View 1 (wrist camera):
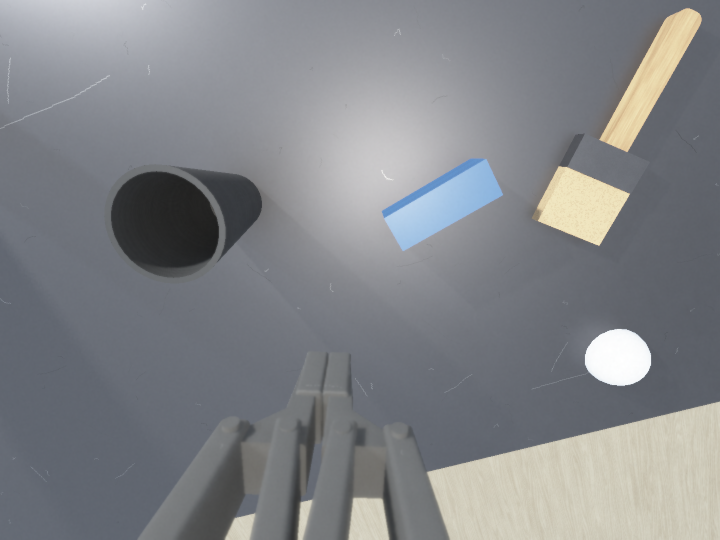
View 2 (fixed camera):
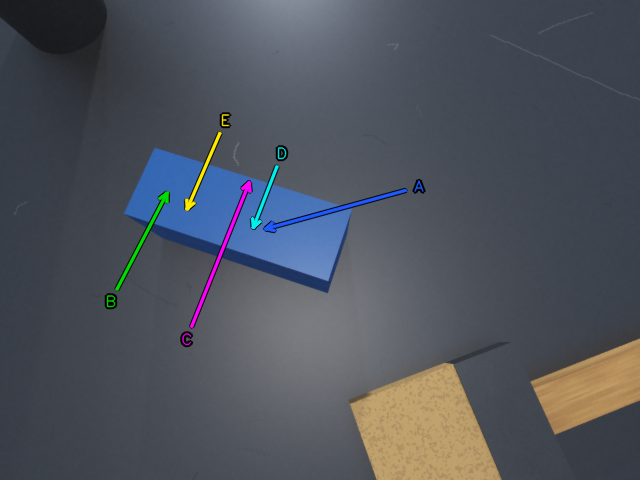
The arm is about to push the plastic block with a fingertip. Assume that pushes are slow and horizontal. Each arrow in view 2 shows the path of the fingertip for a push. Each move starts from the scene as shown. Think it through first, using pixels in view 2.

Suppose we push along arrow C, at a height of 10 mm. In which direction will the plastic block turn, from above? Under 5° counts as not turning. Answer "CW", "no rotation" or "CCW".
Center of mass: [247, 225]
Path: [191, 326] to [249, 182]
Looking along the push, its line passes 9 mm left of the center of mass.
Pushing on the left turns it clockwise.
Answer: CW

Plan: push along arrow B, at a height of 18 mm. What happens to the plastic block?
Center of mass: [247, 225]
Path: [117, 289] to [167, 193]
Looking along the push, its line passes 39 mm left of the center of mass.
Pushing on the left turns it clockwise.
Answer: It slides, and turns clockwise by about 25° (seen from above).

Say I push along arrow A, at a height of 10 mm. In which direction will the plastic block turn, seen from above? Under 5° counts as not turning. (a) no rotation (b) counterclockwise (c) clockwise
Center of mass: [247, 225]
Path: [405, 190] to [265, 228]
Looking along the push, its line passes 1 mm left of the center of mass.
The fingertip meets that side 56° from head-on, so it slides along it, and the force ends up left of the center of mass.
That turns it clockwise.
Answer: c
